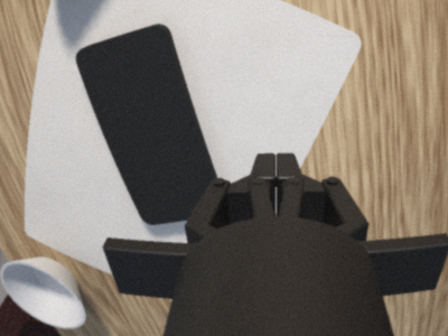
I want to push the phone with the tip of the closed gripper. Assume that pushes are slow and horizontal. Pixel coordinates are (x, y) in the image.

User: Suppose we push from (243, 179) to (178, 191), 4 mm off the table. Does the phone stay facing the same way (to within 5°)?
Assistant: No
